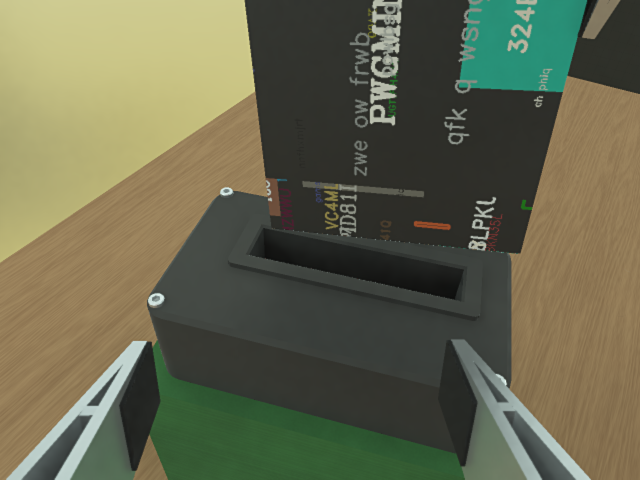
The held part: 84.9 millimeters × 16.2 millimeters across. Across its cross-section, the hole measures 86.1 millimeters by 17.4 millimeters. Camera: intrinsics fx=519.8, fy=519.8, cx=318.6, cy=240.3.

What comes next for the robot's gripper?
Swing the held part's tail end 5° right and 4° closer to the camera, pivoting on its leading end. Twist it 3° clockwise, as seen from its tail end. Shift the held part 1.2 cm left and 0.9 cm farther from the camera. Then slide it straight in.

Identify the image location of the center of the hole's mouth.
[356, 260]

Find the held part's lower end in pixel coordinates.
[392, 228]

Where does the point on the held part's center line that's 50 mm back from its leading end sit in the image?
[401, 93]

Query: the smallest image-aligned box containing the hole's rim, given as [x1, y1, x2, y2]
[248, 226, 464, 299]

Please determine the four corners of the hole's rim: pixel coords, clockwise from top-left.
[263, 226], [464, 267], [461, 299], [248, 253]

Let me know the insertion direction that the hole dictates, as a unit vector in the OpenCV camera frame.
[-0.03, 0.73, 0.69]

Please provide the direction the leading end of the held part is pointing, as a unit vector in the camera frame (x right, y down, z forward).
[0.04, 0.78, 0.62]

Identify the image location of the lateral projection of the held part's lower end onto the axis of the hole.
[362, 208]

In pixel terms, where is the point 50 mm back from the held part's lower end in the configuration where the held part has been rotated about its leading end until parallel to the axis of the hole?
[414, 100]

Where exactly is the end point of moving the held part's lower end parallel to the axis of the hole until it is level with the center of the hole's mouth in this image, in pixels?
[383, 280]
